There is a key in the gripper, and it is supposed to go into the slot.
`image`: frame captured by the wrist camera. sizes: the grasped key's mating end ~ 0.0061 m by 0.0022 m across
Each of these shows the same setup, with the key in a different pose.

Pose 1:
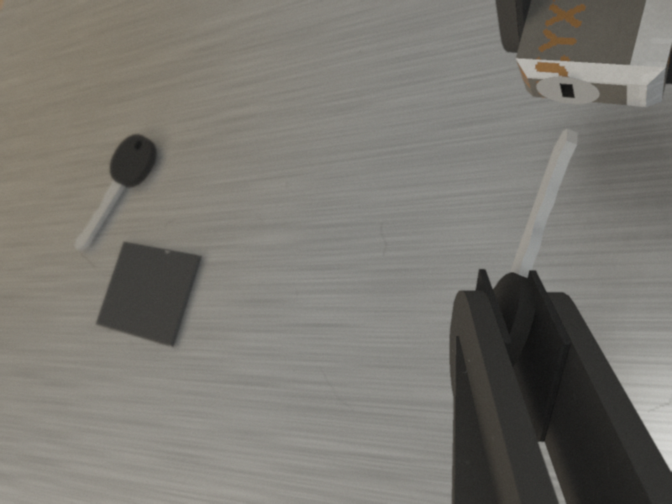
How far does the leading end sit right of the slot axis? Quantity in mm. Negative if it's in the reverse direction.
2.5
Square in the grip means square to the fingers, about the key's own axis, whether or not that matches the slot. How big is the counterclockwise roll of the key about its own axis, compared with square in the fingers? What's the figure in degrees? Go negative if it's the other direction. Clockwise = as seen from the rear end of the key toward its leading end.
-3
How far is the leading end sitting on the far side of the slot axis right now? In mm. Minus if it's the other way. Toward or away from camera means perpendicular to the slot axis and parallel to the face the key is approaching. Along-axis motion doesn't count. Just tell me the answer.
-0.9
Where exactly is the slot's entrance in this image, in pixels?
(567, 90)
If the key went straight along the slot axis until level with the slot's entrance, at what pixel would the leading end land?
(580, 90)

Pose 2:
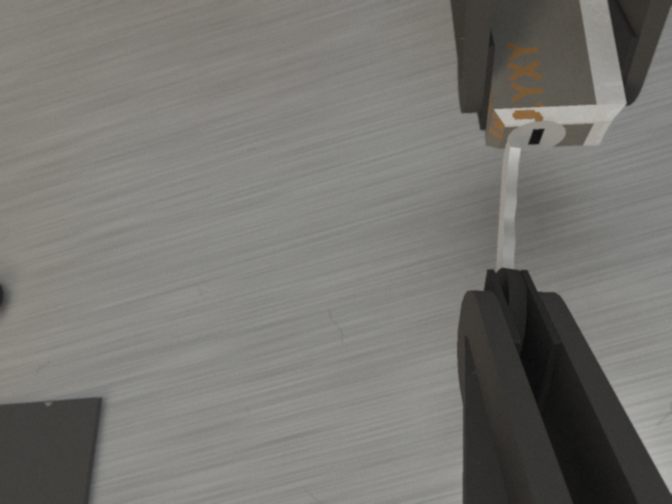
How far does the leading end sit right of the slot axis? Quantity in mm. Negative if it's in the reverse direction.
-5.0
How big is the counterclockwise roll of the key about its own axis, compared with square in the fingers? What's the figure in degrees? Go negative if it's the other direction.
0
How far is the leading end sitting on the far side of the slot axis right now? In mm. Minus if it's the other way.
-2.0
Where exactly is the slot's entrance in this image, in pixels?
(536, 136)
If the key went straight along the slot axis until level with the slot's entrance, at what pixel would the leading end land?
(511, 135)

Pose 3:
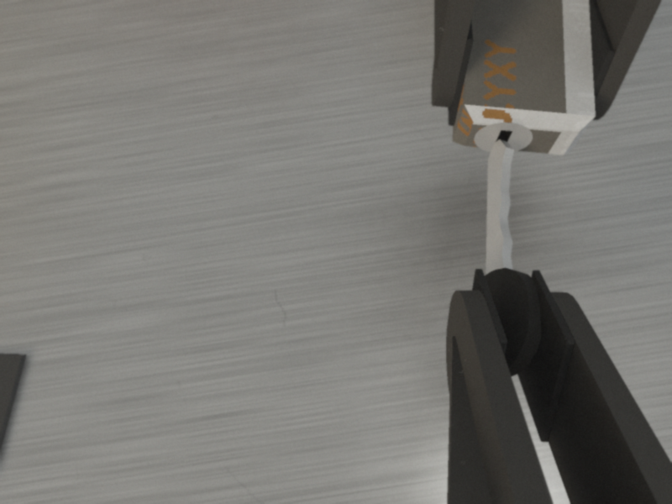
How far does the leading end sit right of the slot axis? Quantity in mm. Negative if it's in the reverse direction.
-0.4
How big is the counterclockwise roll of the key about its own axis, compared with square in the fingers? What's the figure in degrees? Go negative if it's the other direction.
-24
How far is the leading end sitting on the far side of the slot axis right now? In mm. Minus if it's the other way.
1.4
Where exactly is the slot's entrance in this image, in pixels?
(503, 138)
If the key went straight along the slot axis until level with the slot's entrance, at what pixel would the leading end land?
(501, 142)

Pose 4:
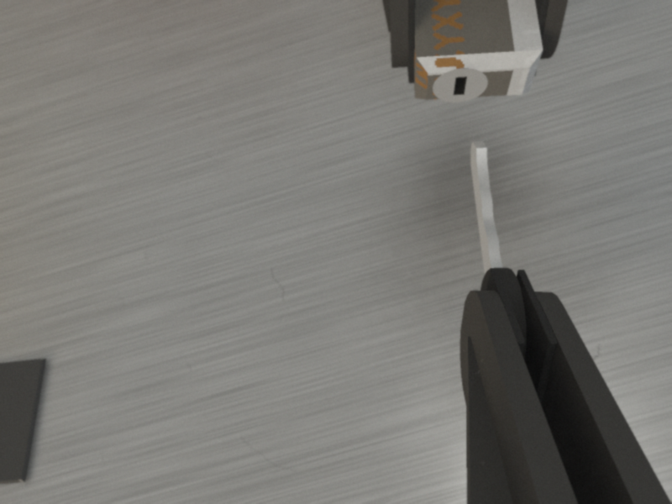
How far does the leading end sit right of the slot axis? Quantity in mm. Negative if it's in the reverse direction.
2.4
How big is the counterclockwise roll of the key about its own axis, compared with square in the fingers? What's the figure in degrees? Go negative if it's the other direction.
0
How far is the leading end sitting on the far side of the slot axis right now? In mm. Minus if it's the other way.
2.7
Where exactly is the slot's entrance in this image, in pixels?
(460, 85)
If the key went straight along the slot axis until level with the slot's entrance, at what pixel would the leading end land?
(471, 91)

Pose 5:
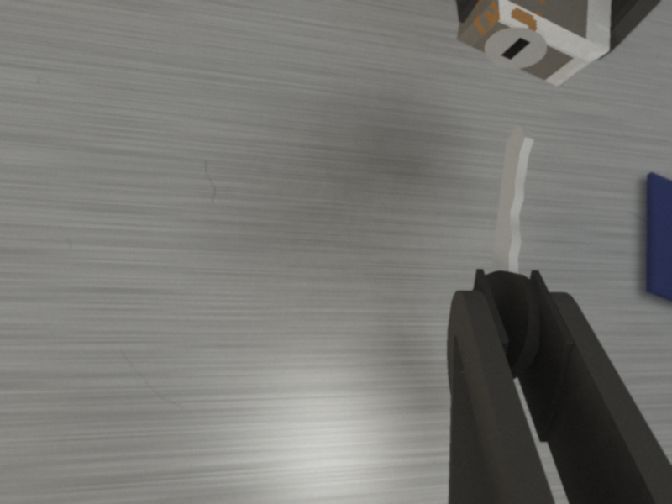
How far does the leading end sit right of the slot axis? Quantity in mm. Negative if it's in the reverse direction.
2.7
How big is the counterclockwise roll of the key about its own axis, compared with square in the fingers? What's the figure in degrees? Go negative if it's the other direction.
-22
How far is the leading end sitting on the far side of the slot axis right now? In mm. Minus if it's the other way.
7.8
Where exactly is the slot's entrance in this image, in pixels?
(515, 48)
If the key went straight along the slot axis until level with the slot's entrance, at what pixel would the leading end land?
(526, 73)

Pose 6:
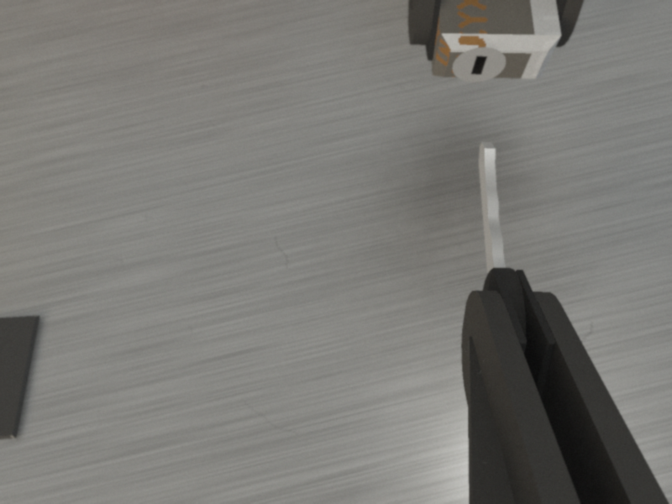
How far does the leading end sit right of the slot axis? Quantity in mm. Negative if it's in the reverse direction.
0.0
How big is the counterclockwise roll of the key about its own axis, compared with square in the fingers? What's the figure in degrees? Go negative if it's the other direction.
0
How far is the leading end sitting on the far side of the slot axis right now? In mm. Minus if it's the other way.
0.0
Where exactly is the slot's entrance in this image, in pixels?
(478, 65)
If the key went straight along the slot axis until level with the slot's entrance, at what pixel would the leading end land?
(478, 65)

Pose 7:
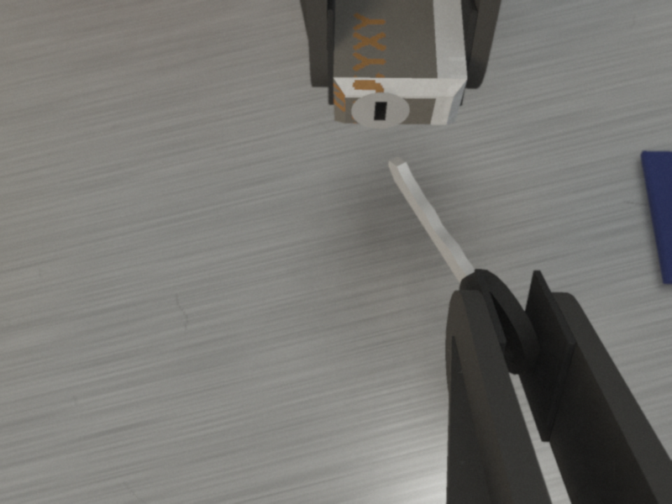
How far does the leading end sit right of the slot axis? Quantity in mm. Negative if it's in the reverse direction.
2.5
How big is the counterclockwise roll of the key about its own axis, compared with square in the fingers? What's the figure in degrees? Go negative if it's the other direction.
0
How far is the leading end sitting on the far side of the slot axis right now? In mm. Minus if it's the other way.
7.8
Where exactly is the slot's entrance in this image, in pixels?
(380, 111)
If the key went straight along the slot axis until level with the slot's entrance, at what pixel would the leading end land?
(392, 132)
